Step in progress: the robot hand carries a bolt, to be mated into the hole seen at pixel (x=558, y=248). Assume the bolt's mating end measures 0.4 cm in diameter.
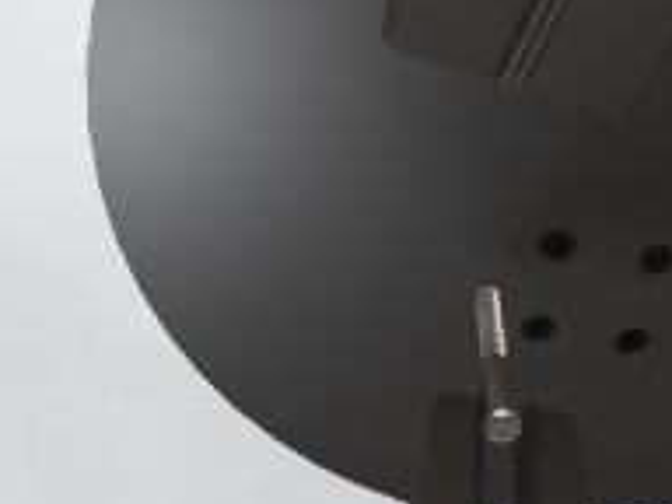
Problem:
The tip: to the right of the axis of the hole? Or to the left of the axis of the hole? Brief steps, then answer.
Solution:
Tip at (488, 295), hole at (558, 248)
Gap along the axis ≈ 8.9 mm
Pushed straight in, it lands at (489, 266)
Its miss has a component of 69.9 px left
Scale that way ≈ 5.95 px/mm
Offset = 69.9 / 5.95 = 11.7 mm
=> left

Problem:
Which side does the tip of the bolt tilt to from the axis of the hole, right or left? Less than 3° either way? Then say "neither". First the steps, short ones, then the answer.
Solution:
Tip at (488, 295)
30 mm back along its center line: (502, 423)
If it were straight, that would be at (486, 413)
The difference has a component of 15.5 px right
At about 7.06 px/mm, that's 15.5 / 7.06 = 2.2 mm
Its back end leans asin(2.2 / 30) = 4° that way, so its tip points left
=> left

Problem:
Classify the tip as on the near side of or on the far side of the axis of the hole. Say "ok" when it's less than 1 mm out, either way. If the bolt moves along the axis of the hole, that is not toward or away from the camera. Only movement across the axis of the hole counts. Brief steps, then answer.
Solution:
Tip at (488, 295), hole at (558, 248)
Gap along the axis ≈ 8.9 mm
Pushed straight in, it lands at (489, 266)
Its miss has a component of 15.5 px to the far side
Scale that way ≈ 5.16 px/mm
Offset = 15.5 / 5.16 = 3.0 mm
=> far side

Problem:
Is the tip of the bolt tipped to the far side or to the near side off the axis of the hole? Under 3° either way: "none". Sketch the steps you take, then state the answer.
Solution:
Tip at (488, 295)
30 mm back along its center line: (502, 423)
If it were straight, that would be at (486, 413)
The difference has a component of 11.3 px to the far side
At about 5.41 px/mm, that's 11.3 / 5.41 = 2.1 mm
Its back end leans asin(2.1 / 30) = 4° that way, so its tip points to the near side
=> near side
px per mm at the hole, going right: 6.0
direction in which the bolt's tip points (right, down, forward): [-0.07, -0.71, 0.70]
